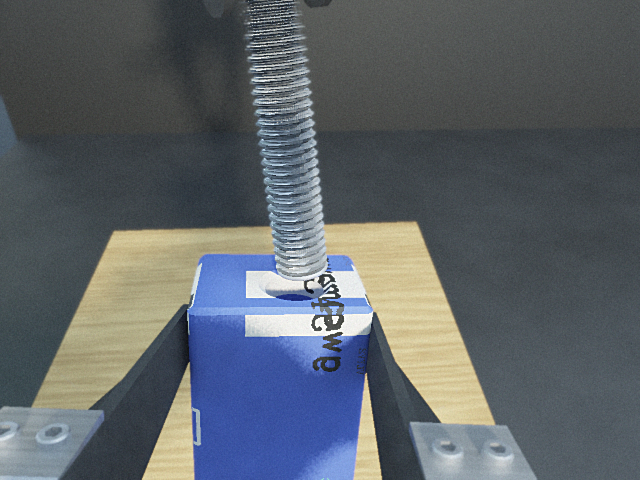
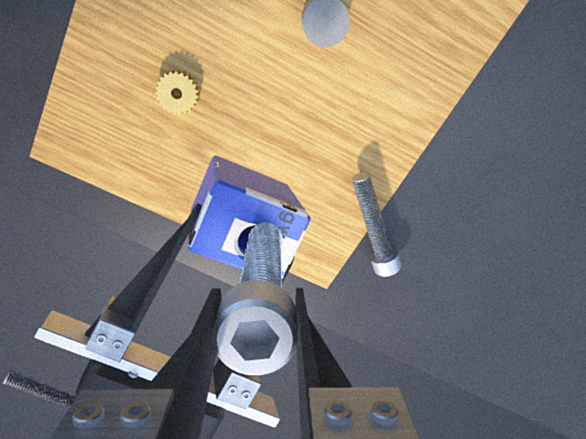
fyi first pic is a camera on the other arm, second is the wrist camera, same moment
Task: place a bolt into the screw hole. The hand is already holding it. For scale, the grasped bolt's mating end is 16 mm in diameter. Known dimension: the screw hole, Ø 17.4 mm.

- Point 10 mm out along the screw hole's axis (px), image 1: [296, 252]
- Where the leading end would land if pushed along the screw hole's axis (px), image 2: [265, 235]
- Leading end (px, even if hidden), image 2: [265, 237]
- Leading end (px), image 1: [302, 269]
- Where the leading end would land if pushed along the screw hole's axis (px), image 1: [302, 275]
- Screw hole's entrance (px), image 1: [294, 283]

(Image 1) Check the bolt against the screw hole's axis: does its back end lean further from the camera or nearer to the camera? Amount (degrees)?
Nearer, 2.5 degrees

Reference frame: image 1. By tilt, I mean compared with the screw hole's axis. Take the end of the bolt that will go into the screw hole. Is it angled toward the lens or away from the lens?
Away from the lens
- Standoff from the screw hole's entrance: 0.2 cm
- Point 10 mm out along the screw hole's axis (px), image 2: [258, 250]

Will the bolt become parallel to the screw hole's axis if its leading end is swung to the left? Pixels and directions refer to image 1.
Yes

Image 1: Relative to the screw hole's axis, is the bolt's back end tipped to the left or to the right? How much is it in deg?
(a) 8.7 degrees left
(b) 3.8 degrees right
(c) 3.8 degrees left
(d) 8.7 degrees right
a
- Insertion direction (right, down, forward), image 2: [-0.18, -0.31, 0.94]

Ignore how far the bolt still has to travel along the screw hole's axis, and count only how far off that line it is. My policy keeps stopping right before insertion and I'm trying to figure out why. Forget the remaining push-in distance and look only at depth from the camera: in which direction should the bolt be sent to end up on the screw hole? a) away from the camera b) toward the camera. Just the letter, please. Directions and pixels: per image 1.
b

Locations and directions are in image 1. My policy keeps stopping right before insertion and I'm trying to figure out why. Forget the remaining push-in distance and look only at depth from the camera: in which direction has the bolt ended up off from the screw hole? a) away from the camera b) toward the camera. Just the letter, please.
a
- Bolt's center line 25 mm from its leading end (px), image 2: [263, 254]
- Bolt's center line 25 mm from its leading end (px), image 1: [293, 191]
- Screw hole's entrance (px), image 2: [255, 243]

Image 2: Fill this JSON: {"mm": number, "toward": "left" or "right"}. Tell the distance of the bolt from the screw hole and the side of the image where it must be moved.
{"mm": 5, "toward": "left"}
